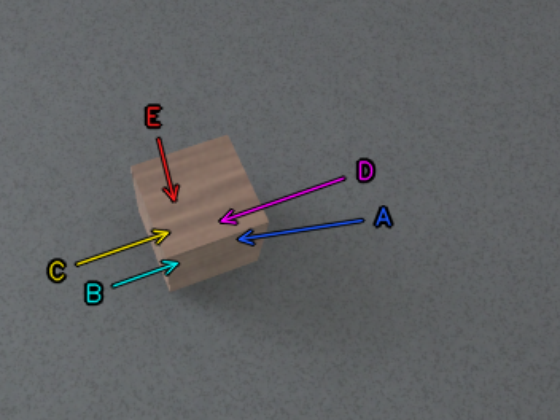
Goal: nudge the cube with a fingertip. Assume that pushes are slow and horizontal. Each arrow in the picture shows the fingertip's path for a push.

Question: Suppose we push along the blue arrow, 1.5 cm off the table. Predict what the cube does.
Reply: It slides, and turns clockwise by about 15° (seen from above).
